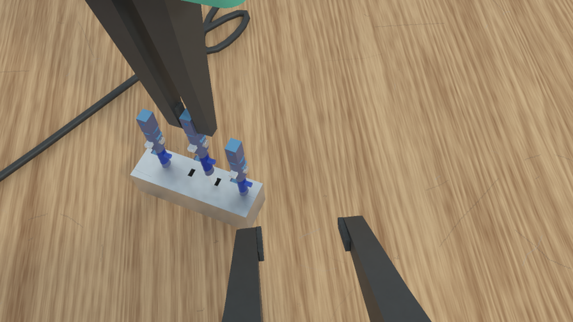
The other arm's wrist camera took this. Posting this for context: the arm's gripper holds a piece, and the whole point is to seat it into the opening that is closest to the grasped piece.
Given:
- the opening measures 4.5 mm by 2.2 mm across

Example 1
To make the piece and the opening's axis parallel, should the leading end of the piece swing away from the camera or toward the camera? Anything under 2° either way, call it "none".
away
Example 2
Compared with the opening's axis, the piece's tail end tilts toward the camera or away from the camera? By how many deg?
away, 5°
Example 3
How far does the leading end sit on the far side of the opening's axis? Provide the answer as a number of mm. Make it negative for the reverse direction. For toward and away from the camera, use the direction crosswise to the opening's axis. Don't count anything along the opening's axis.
-1.3
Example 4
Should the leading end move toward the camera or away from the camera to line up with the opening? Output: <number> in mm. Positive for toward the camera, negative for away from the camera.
-1.3
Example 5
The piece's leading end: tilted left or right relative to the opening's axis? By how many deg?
right, 2°
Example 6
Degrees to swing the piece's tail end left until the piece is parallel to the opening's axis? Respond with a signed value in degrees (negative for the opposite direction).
-2
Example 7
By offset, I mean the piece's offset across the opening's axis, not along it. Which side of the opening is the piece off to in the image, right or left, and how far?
Left, 1.9 mm
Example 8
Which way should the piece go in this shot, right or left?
It should go right.
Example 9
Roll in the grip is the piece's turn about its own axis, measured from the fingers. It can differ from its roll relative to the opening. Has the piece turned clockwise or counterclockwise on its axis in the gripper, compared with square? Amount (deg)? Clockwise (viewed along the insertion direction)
Hard to tell from this view: probably between 32° clockwise and 5° counterclockwise. I'd look again from closer, or from another side.
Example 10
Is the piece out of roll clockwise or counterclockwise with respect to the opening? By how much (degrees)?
Unclear from this view: probably between 14° clockwise and 23° counterclockwise. A closer look or another angle would help.
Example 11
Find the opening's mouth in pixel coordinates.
(217, 181)
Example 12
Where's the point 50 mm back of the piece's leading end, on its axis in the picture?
(190, 122)
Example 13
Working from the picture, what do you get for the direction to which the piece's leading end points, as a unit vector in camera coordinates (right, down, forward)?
[0.10, 0.59, 0.80]
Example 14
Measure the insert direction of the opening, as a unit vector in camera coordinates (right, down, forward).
[0.04, 0.52, 0.85]
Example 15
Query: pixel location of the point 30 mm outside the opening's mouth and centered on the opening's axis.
(208, 152)
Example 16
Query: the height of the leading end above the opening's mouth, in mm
2.8 mm
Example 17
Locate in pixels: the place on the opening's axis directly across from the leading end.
(216, 179)
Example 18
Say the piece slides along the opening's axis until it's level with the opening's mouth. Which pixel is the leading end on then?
(214, 185)
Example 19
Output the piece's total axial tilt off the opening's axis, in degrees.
5°
